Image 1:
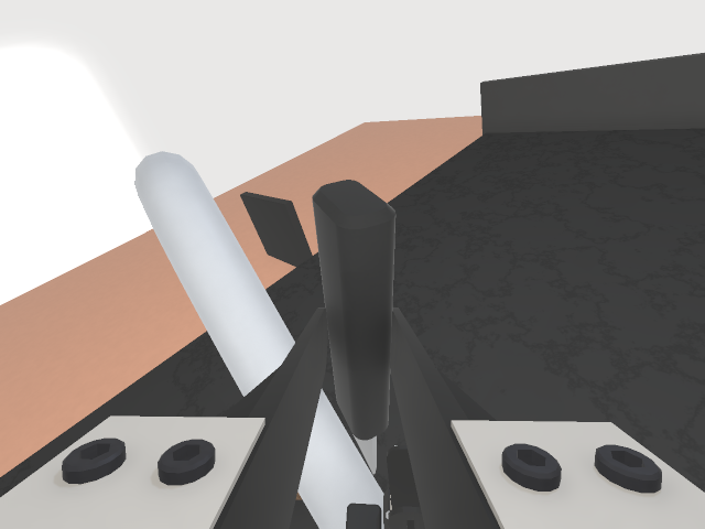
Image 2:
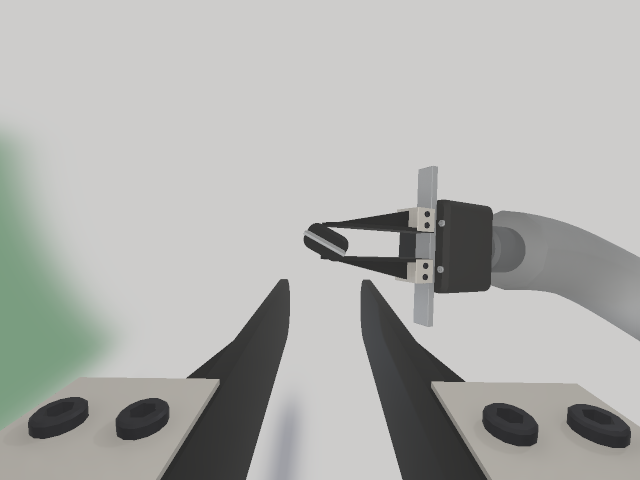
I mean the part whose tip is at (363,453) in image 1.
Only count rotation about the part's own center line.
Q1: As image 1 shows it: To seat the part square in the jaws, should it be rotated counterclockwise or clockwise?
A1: Clockwise
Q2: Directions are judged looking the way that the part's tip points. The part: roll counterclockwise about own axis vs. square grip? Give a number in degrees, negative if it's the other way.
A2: 27.1
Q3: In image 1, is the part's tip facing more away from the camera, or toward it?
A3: Away
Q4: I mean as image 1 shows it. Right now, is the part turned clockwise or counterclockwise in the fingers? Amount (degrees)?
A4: 27.1° counterclockwise
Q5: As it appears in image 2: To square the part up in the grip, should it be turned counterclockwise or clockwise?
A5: Counterclockwise
